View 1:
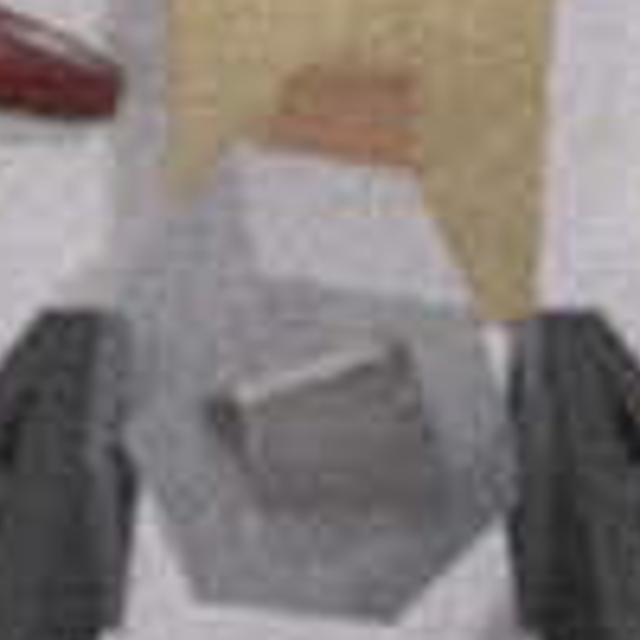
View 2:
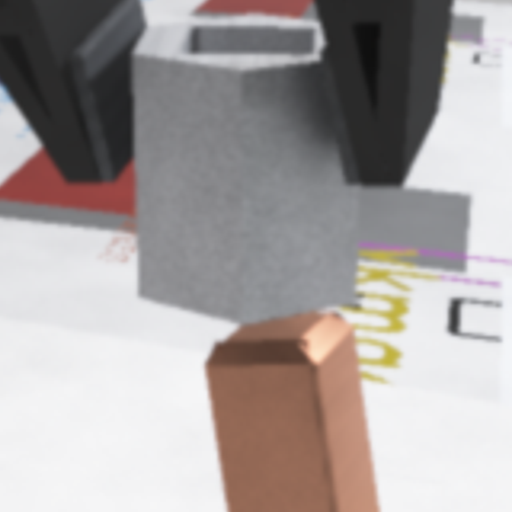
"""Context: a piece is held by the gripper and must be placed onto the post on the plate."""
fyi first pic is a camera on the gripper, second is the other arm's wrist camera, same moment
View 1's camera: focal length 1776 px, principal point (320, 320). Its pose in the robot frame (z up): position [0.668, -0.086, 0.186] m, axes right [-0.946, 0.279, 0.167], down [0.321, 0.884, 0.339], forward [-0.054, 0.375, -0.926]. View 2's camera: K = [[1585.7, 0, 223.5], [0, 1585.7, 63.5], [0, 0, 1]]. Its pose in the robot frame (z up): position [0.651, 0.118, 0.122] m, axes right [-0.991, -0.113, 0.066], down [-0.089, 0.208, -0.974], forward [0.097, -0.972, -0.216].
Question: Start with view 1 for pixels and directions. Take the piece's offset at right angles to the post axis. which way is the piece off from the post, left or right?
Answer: left
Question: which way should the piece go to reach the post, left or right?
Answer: right
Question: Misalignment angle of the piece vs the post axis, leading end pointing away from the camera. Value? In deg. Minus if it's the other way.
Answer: -1
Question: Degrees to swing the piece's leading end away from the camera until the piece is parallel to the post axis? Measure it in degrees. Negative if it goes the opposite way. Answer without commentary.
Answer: 1
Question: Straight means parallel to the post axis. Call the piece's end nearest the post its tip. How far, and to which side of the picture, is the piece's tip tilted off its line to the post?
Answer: 10° to the left
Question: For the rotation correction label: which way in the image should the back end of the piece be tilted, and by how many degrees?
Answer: Left, 10°
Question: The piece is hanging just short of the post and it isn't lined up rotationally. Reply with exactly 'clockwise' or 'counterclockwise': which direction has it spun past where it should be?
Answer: counterclockwise
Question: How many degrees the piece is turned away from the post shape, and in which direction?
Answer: 19° counterclockwise
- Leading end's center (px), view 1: (291, 300)
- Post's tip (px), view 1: (324, 276)
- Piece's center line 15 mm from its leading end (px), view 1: (312, 385)
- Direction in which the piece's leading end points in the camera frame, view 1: [-0.11, -0.38, 0.92]
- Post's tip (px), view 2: (276, 326)
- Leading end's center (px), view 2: (250, 279)
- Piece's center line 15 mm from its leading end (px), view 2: (250, 140)
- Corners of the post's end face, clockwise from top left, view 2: (211, 343), (250, 311), (340, 309), (305, 342)
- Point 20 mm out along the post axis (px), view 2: (248, 139)
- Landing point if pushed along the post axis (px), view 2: (257, 327)
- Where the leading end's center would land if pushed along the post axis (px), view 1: (296, 277)
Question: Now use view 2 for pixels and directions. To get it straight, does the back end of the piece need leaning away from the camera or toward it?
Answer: Away from the camera
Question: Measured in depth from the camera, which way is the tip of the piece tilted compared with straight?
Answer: Away from the camera
